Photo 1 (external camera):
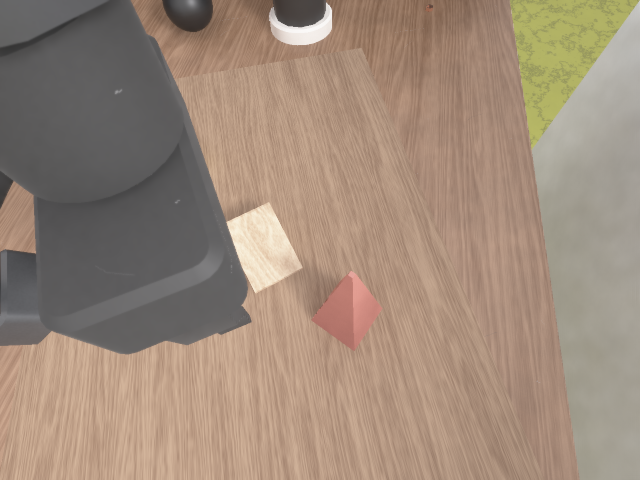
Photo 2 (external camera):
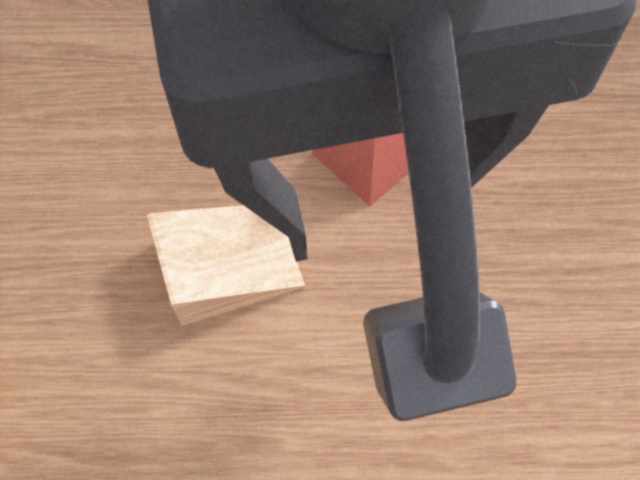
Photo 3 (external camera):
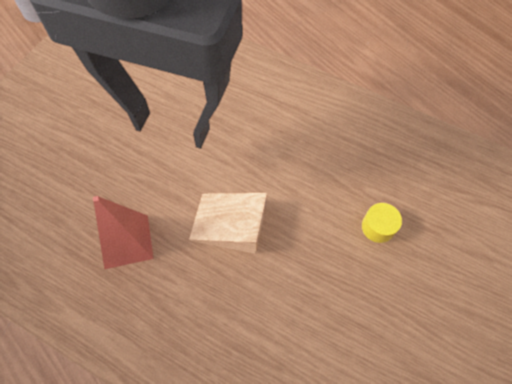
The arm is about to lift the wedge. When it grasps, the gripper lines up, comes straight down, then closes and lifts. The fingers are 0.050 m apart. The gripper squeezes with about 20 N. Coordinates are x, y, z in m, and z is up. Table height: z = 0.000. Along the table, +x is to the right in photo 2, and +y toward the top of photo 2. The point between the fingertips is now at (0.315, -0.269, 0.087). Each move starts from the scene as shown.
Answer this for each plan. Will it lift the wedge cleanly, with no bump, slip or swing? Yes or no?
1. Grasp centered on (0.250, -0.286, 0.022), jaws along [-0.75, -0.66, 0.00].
No
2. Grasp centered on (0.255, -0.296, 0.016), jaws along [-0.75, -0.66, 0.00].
No
